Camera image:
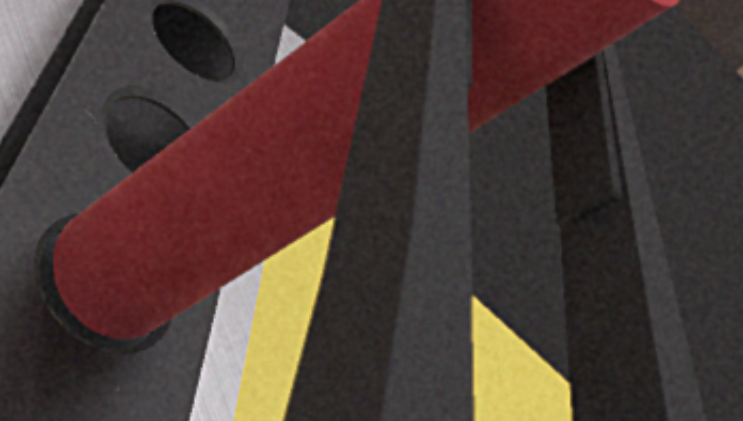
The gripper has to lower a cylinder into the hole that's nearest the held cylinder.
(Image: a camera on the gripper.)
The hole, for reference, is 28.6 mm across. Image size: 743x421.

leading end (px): [117, 271]
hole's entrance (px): [107, 280]
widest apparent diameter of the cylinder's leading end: 137 px
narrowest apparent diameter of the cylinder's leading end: 115 px
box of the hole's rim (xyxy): [43, 221, 165, 344]
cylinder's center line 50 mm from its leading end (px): [273, 163]
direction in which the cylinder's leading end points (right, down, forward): [-0.73, 0.50, 0.47]
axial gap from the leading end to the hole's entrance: 3.6 mm
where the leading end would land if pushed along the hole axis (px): [106, 280]

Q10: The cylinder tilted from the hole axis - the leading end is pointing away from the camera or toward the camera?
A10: away

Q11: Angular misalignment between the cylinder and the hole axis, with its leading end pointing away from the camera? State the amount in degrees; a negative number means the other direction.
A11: 8

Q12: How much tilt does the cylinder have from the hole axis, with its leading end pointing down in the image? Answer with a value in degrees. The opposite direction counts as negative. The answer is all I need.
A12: -5

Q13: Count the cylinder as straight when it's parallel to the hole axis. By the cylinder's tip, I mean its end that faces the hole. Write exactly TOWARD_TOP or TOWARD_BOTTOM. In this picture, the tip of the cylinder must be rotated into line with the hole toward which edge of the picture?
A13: TOWARD_BOTTOM
